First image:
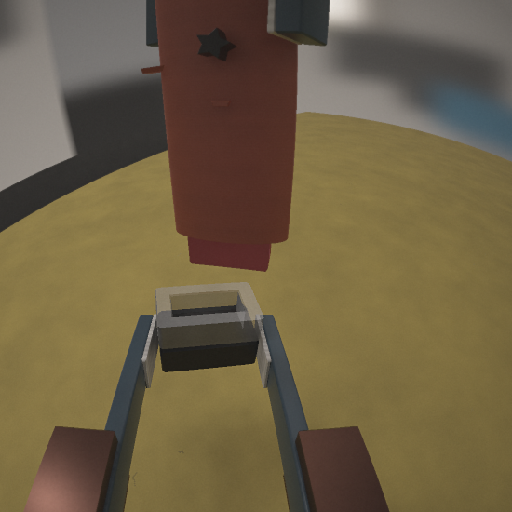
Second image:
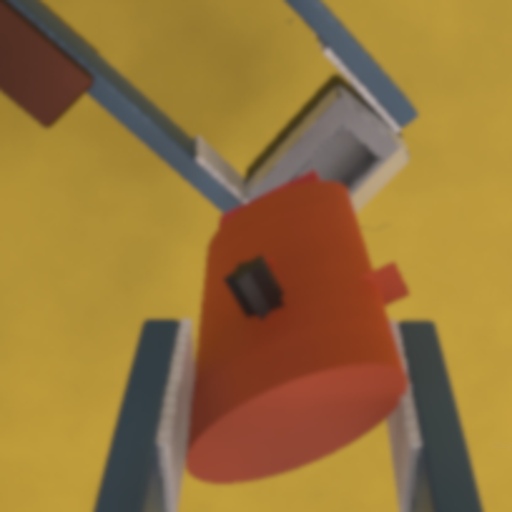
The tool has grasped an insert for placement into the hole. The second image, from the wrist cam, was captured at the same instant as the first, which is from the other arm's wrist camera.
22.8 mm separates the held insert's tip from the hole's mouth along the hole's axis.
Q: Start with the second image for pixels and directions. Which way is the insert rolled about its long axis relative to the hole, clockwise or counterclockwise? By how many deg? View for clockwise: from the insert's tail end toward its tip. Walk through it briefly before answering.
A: Across its tip, its midline runs from (231, 230) to (321, 186)
Matched to the hole, that would run from (244, 244) to (309, 171)
So it's rolled about 23° clockwise
Final answer: clockwise, 23°
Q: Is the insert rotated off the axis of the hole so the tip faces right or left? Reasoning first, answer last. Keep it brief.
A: Tip at (276, 208)
50 mm back along its center line: (285, 320)
If it were straight, that would be at (270, 336)
The difference has a component of 15.0 px right
At about 6.47 px/mm, that's 15.0 / 6.47 = 2.3 mm
Its tail end leans asin(2.3 / 50) = 3° that way, so its tip points left
Final answer: left
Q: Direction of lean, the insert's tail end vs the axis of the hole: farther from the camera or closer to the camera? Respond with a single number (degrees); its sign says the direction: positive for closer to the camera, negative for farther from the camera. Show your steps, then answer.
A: Tip at (276, 208)
50 mm back along its center line: (285, 320)
If it were straight, that would be at (270, 336)
The difference has a component of 15.1 px closer to the camera
At about 5.53 px/mm, that's 15.1 / 5.53 = 2.7 mm
Its tail end leans asin(2.7 / 50) = 3° that way, so its tip points farther from the camera
Final answer: 3
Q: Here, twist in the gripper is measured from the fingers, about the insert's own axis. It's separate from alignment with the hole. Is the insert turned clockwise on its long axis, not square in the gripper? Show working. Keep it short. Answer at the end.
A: Across its tip, its midline runs from (231, 230) to (321, 186)
Square in the fingers, that would run from (225, 209) to (326, 208)
So it's rolled about 27° counterclockwise
Final answer: no
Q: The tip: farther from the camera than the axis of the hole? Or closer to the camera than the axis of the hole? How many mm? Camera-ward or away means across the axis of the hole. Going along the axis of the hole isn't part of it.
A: closer, 3.2 mm
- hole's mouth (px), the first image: (207, 302)
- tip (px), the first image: (230, 260)
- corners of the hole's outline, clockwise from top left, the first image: (170, 295), (238, 290), (245, 310), (172, 315)
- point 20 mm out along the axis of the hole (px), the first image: (208, 252)
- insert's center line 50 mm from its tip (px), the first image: (227, 76)
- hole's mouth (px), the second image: (324, 181)
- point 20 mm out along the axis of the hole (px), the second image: (327, 216)
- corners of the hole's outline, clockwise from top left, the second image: (341, 127), (379, 158), (307, 232), (270, 203)
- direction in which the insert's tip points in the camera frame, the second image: [-0.06, -0.52, 0.85]
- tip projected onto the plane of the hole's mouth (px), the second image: (277, 169)
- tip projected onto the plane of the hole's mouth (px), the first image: (226, 320)
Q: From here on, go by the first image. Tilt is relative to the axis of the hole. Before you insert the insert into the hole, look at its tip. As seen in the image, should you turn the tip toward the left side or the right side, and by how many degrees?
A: The left side, 4 degrees
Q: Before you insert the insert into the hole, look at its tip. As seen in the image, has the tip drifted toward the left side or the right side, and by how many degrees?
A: The right side, 4 degrees
